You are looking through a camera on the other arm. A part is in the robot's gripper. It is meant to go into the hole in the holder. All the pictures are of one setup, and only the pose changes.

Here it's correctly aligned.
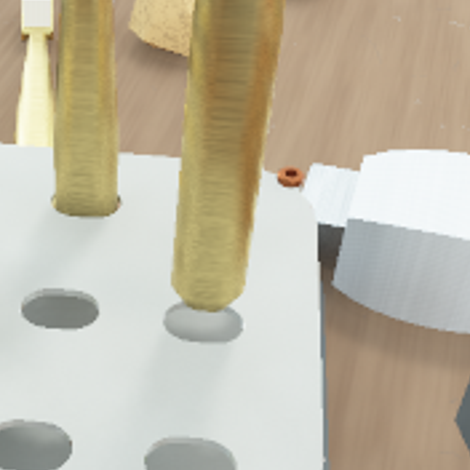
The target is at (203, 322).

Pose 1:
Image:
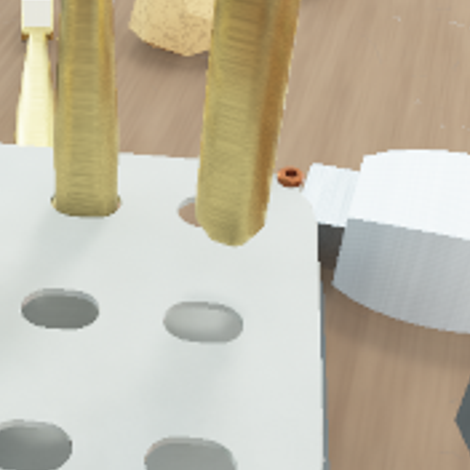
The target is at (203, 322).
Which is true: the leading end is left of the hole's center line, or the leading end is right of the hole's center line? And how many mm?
right, 2.4 mm
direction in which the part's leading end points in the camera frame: [-0.01, 0.69, 0.73]

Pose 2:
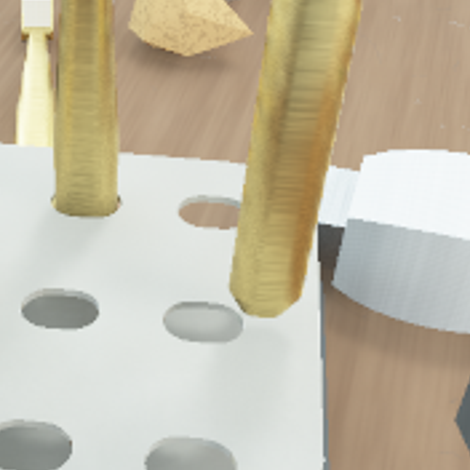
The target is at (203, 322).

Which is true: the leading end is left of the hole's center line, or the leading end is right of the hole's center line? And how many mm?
right, 9.8 mm
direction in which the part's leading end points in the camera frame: [-0.04, 0.76, 0.65]

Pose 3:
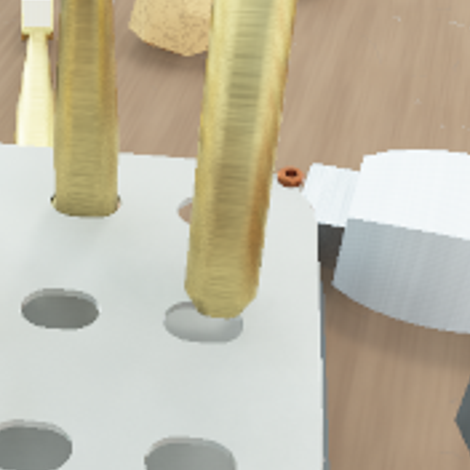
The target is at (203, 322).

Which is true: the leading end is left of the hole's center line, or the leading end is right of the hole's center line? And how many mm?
right, 2.4 mm
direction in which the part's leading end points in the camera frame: [-0.04, 0.86, 0.51]

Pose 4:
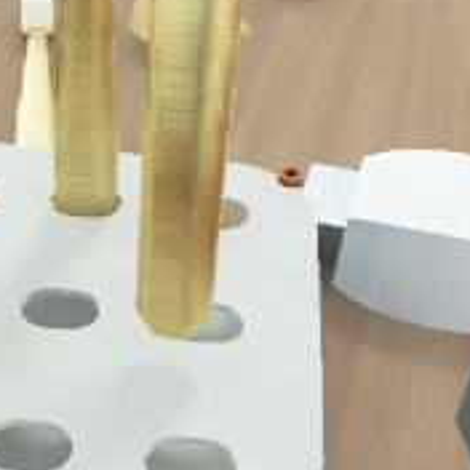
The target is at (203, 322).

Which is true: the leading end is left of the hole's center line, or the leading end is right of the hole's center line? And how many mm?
left, 5.2 mm
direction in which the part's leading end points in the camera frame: [-0.02, 0.82, 0.57]
